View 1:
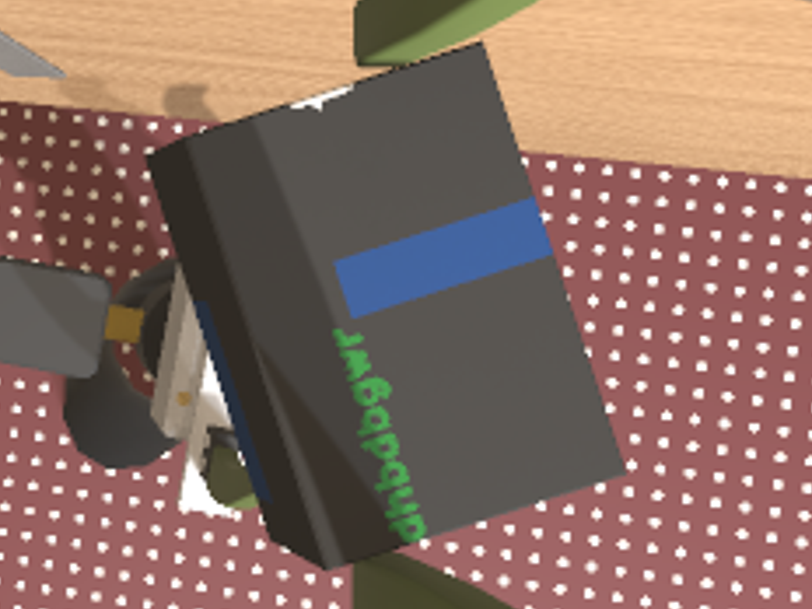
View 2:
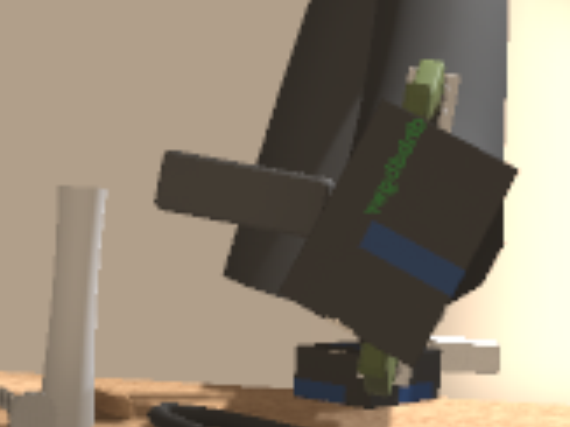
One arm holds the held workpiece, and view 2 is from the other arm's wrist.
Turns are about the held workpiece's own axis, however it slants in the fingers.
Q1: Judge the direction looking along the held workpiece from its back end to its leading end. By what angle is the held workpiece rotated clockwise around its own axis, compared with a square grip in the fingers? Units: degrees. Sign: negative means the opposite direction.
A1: -18

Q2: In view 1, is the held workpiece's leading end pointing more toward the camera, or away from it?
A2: Away

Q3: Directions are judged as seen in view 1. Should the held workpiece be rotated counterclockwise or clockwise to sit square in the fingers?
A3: Clockwise
